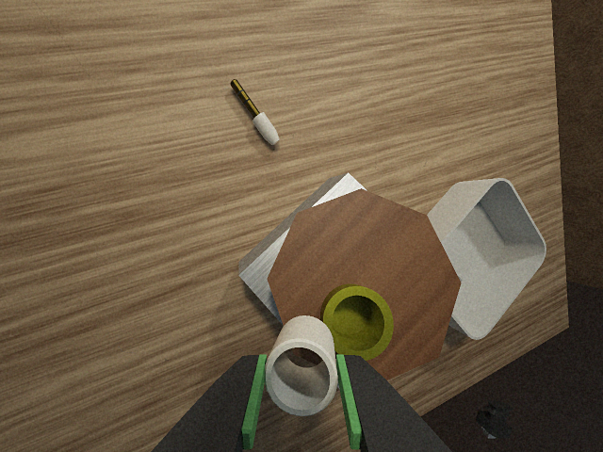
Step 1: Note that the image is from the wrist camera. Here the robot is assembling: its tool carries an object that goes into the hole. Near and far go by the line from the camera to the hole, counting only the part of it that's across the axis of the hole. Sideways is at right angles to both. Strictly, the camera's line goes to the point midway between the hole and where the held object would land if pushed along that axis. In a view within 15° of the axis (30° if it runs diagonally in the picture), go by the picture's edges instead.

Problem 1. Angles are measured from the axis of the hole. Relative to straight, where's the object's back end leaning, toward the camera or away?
It's leaning away from the camera.
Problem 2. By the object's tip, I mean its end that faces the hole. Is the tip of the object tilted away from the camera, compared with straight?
No
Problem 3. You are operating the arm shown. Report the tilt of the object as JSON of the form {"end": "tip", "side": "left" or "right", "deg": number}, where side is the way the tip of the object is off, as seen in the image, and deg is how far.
{"end": "tip", "side": "right", "deg": 7}
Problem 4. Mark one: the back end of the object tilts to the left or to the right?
left
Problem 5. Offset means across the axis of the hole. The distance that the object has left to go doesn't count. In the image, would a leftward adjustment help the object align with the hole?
No
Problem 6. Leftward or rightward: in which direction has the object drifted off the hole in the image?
Leftward
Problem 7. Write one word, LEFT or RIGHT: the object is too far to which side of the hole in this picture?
LEFT
